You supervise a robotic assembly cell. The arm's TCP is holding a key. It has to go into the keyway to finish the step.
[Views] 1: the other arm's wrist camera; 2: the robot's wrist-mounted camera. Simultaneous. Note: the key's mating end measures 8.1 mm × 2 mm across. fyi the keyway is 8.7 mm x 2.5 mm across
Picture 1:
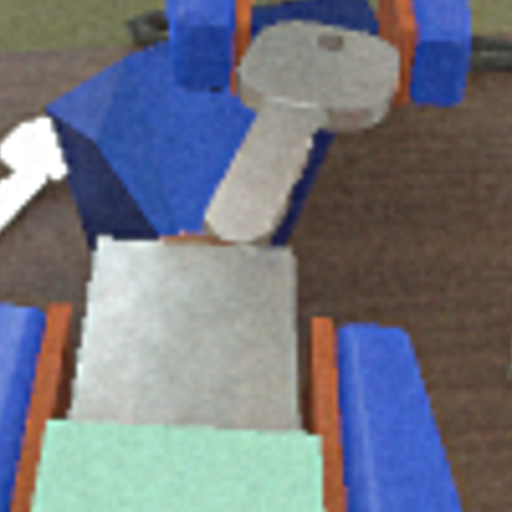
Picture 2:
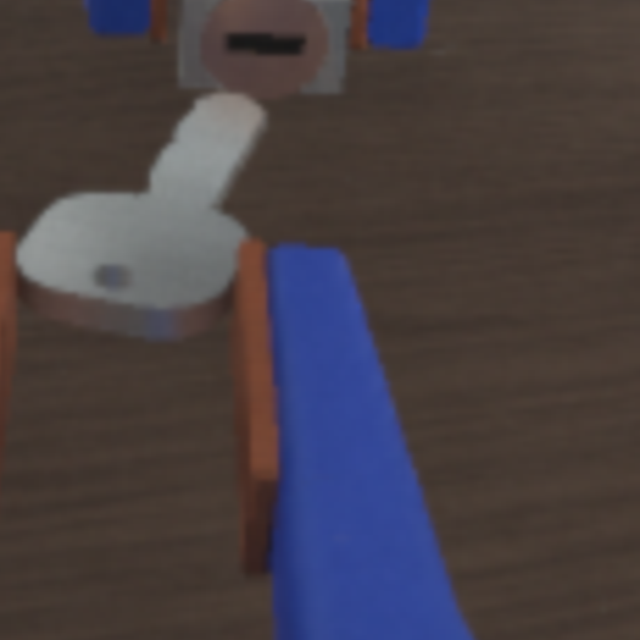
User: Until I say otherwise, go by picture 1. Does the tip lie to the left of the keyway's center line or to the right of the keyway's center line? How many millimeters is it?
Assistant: right, 4 mm
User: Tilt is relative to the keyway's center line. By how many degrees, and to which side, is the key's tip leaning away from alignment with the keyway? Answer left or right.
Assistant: 16 degrees, left
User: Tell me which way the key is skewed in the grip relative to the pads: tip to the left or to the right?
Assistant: left
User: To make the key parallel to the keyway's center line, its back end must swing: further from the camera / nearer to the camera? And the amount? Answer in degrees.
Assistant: further, 6°
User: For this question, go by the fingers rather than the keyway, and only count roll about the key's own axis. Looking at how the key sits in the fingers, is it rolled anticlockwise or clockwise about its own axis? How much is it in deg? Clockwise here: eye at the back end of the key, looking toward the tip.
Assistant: clockwise, 1°
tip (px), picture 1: [232, 249]
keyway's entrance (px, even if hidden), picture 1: [192, 296]
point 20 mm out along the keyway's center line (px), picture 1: [199, 189]
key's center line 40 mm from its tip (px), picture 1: [329, 55]
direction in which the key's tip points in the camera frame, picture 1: [-0.28, 0.68, -0.68]
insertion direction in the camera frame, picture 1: [0.00, 0.63, -0.77]
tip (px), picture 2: [233, 102]
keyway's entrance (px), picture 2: [264, 44]
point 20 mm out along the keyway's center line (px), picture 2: [274, 140]
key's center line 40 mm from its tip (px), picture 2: [116, 287]
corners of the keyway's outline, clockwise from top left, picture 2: [225, 32], [305, 35], [303, 55], [224, 52]
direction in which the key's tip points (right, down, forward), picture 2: [0.24, -0.50, 0.83]
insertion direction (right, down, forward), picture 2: [-0.03, -0.62, 0.78]
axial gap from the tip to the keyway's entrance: 11 mm
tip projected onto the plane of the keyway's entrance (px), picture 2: [230, 53]
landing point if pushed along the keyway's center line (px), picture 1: [230, 309]
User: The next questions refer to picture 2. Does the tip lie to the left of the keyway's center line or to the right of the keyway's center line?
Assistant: left
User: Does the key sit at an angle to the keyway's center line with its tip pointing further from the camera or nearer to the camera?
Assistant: further
